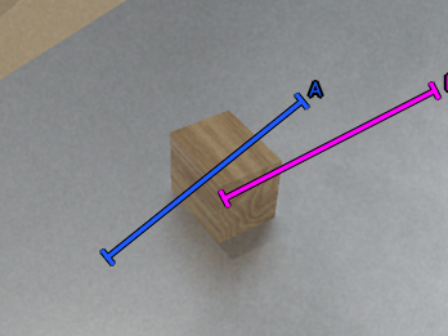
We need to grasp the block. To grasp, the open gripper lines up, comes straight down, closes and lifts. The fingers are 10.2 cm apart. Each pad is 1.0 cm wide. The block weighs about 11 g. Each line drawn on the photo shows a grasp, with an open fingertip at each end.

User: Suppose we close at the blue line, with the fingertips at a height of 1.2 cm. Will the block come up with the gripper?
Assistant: Yes
